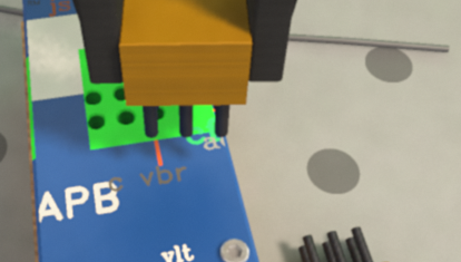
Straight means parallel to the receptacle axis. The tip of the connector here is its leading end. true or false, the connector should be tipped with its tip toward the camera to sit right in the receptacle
false
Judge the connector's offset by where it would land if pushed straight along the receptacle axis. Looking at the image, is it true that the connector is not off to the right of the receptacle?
No
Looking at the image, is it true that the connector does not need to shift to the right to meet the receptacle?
Yes
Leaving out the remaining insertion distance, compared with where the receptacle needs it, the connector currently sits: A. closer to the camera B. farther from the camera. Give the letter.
A
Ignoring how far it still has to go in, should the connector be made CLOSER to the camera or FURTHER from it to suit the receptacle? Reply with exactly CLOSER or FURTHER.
FURTHER
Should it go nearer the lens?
No
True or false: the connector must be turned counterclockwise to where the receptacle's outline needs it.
True
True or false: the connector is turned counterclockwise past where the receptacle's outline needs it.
False
